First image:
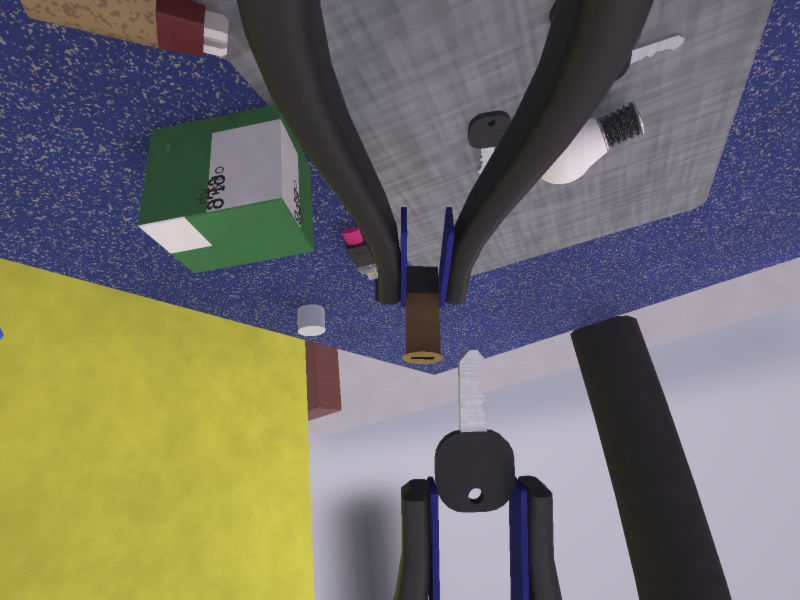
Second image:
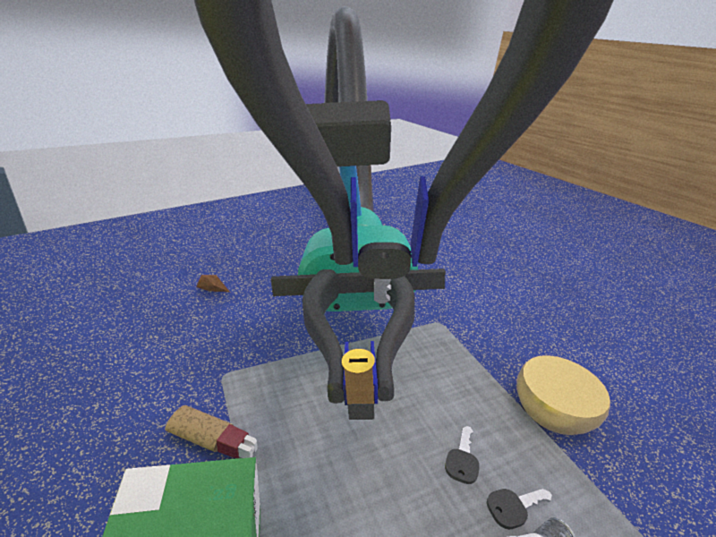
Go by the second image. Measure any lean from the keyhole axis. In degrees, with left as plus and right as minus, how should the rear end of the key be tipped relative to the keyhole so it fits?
+2°
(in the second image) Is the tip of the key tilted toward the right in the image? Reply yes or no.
no
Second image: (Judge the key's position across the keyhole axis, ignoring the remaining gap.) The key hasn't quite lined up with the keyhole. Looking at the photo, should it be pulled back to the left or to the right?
It should be pulled back to the left.
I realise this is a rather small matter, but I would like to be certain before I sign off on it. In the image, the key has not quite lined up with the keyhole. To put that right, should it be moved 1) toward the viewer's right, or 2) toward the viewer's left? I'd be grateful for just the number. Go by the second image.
2
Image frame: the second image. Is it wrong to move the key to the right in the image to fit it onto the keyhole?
Yes
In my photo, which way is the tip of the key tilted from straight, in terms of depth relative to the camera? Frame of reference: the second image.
Away from the camera
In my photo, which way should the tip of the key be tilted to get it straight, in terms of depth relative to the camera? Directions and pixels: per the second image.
Toward the camera
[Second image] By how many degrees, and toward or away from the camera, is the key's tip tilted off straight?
24 degrees, away from the camera.
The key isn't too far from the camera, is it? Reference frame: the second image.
Yes, it is.
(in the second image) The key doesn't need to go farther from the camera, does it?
No, it doesn't.
